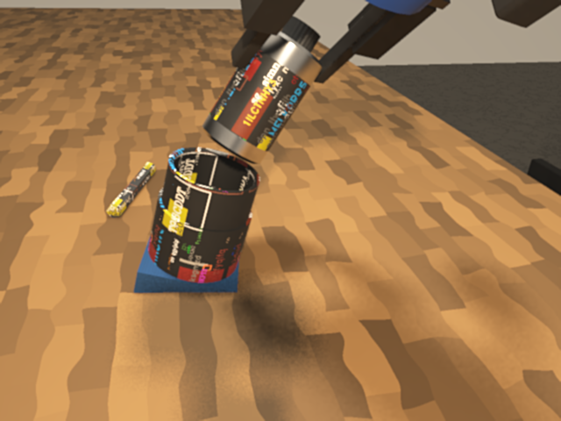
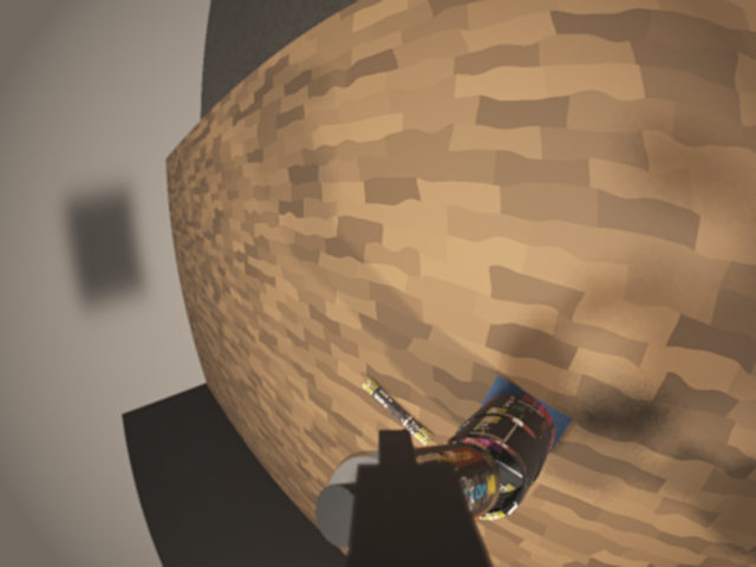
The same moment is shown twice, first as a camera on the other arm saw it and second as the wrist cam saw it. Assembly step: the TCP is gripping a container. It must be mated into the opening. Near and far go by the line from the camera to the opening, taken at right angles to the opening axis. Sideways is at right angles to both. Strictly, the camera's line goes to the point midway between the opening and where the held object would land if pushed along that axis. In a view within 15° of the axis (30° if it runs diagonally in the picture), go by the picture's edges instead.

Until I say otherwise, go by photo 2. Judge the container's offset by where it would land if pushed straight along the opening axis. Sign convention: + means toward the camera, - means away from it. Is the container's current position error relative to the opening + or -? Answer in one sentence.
The error is +.

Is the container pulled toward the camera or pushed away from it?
pulled

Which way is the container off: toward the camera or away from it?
Toward the camera, 5 mm.

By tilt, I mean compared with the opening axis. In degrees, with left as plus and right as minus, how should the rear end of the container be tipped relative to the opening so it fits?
-12°

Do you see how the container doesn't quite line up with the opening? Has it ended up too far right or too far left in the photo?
It's ended up too far left.

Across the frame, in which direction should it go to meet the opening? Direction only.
right

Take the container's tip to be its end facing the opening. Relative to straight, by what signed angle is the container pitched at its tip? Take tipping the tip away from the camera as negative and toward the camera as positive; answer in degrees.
-17°
